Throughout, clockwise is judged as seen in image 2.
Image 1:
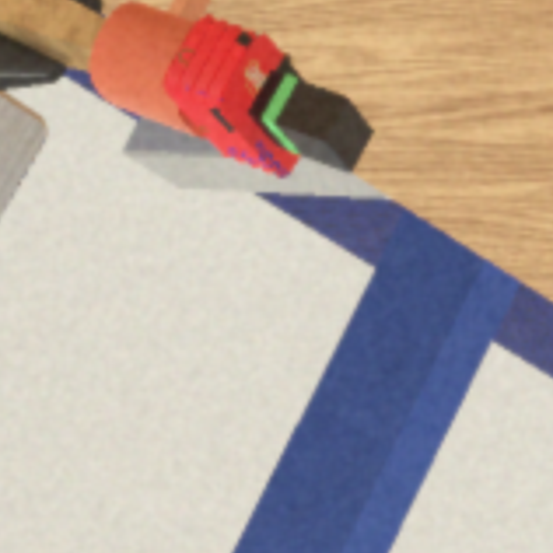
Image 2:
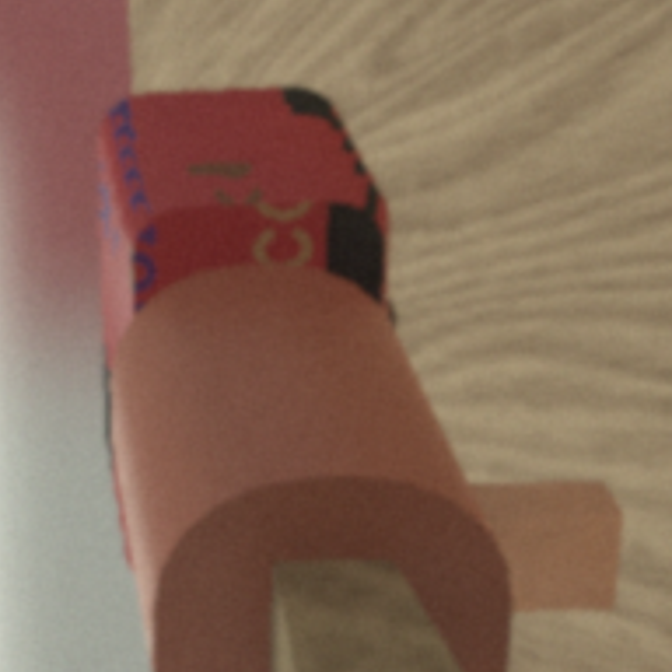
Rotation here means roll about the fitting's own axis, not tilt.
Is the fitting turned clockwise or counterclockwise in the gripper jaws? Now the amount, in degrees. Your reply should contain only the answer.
4° counterclockwise
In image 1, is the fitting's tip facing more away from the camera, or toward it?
toward
